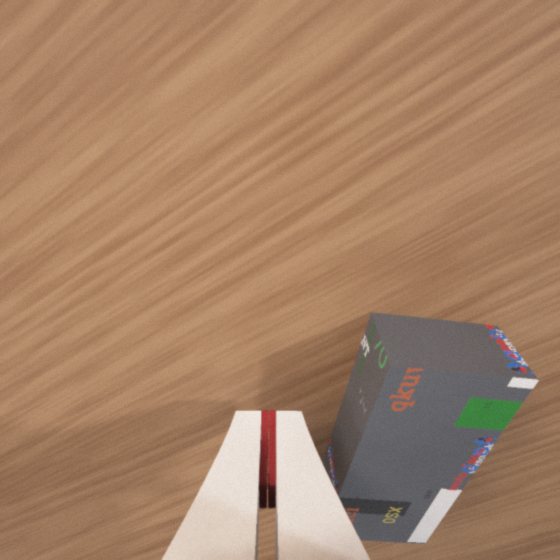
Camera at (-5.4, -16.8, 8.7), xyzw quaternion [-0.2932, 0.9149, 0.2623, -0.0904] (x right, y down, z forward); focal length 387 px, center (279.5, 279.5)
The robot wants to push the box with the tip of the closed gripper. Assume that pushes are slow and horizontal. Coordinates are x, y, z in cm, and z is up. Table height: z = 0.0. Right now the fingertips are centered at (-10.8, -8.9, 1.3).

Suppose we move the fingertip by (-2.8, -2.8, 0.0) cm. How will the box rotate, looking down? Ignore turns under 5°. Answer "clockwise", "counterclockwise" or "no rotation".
clockwise
